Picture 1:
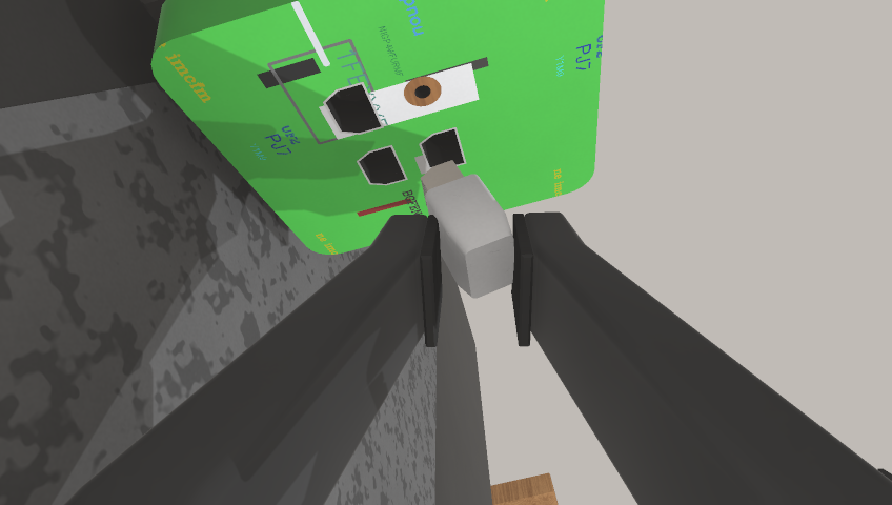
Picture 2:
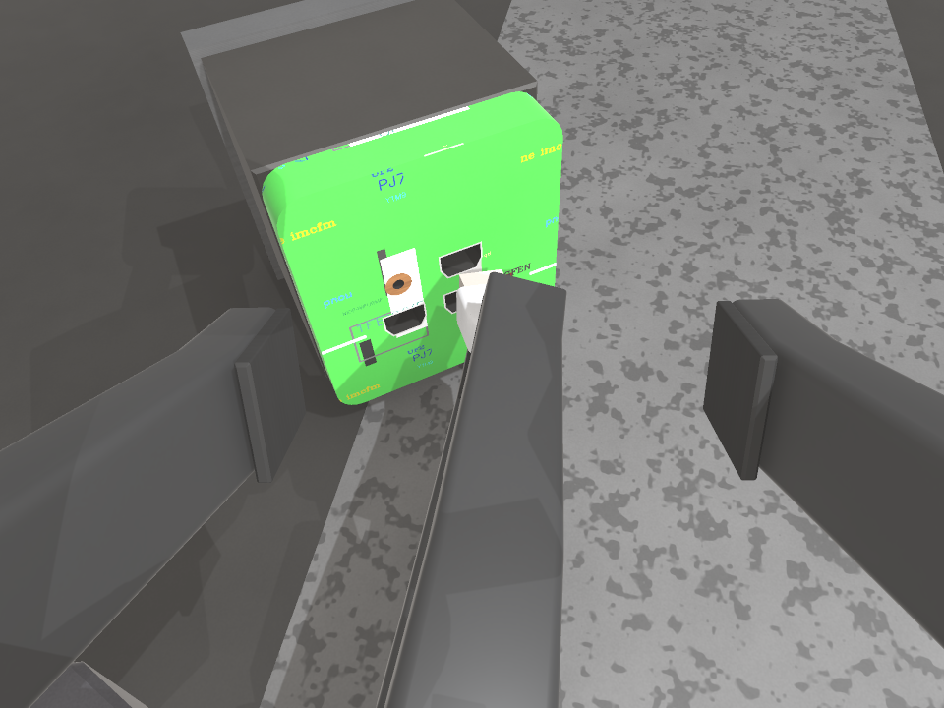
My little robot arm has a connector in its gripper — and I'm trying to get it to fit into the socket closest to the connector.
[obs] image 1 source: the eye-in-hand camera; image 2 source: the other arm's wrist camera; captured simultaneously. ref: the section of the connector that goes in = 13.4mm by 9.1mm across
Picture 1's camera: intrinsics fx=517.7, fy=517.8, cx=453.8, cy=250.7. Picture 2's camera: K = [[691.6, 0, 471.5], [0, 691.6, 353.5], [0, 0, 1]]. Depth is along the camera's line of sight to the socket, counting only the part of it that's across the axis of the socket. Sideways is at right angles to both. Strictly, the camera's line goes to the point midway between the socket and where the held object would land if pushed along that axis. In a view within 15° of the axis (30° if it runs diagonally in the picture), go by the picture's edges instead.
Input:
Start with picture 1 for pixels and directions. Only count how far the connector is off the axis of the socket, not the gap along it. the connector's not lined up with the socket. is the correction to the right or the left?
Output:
to the right

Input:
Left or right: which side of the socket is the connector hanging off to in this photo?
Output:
left

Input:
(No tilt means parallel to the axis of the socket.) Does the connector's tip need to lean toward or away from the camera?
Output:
It needs to lean toward the camera.

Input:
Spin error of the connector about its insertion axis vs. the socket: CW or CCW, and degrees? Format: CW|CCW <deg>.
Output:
CW 8.0

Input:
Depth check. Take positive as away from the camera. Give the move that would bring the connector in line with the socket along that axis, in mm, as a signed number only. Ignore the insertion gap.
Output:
-2.3

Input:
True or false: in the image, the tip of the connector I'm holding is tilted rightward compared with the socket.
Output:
False
